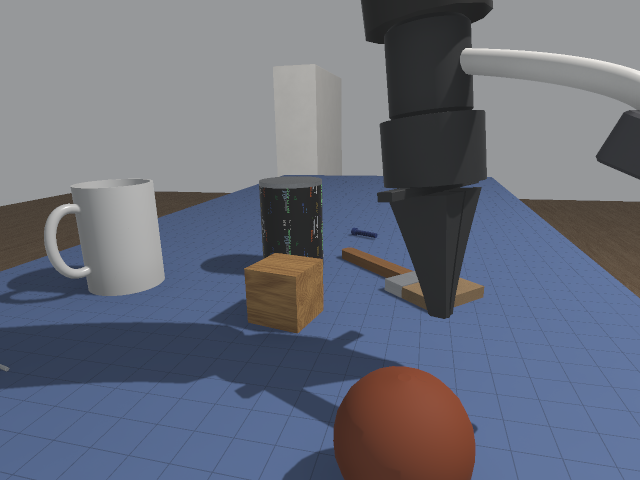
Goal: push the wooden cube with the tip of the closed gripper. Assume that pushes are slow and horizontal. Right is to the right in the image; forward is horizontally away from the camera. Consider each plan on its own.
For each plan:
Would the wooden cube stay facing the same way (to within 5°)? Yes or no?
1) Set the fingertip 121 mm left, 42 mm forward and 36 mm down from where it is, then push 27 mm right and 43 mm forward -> No
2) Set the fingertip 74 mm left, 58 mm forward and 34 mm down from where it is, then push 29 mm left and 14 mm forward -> No
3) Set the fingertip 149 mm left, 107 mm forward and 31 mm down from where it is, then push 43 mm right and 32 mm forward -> No
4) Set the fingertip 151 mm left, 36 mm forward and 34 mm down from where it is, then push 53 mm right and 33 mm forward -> No
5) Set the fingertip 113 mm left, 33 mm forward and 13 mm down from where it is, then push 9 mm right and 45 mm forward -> No
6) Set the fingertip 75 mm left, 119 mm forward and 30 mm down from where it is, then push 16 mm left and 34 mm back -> No
